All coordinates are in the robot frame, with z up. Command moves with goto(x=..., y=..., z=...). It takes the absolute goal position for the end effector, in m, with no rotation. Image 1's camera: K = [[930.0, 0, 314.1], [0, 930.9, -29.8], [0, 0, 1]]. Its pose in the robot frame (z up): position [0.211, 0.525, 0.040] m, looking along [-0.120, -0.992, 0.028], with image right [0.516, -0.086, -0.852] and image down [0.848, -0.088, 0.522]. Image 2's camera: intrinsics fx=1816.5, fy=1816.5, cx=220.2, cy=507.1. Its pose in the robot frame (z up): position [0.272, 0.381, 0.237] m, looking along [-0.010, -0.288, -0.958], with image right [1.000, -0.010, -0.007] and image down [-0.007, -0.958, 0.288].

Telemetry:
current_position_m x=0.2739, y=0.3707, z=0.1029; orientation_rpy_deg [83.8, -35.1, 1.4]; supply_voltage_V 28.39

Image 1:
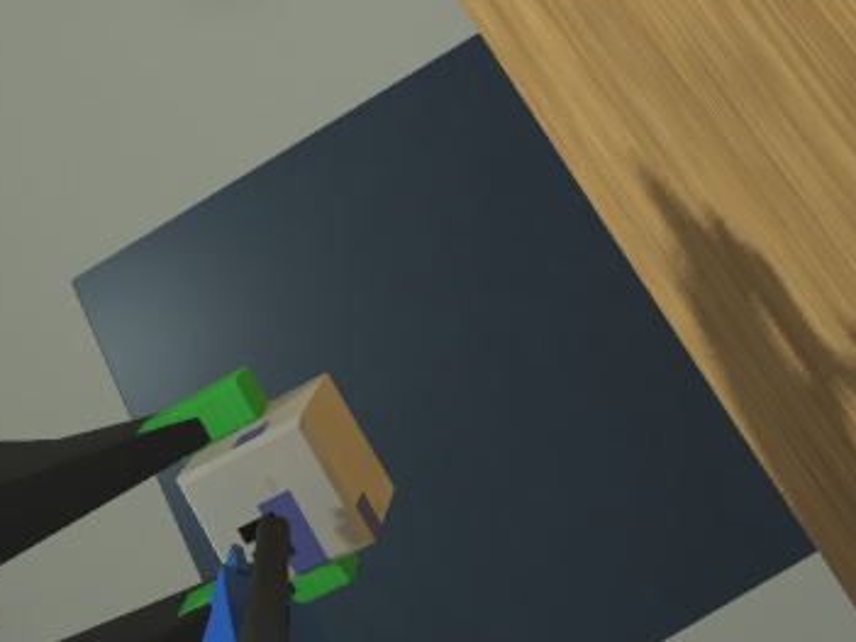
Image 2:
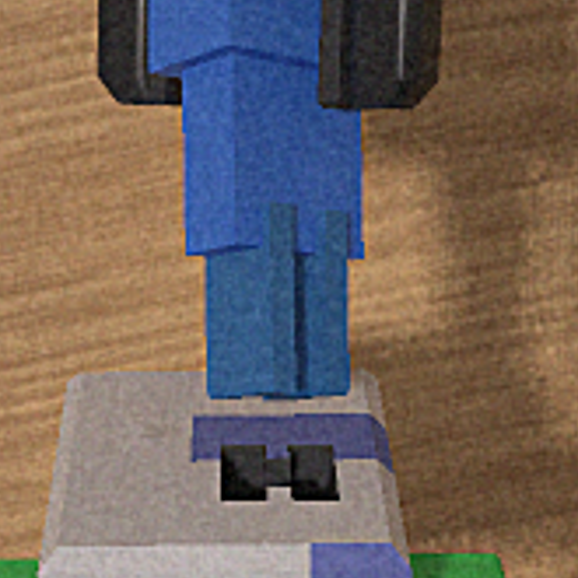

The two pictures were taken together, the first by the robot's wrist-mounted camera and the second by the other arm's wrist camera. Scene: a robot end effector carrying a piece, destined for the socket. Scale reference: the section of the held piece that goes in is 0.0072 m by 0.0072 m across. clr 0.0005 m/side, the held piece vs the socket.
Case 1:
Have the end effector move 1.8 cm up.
goto(x=0.2739, y=0.3707, z=0.1209)
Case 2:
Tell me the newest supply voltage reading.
28.39 V
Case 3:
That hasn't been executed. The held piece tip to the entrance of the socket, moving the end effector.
goto(x=0.2740, y=0.3641, z=0.0992)
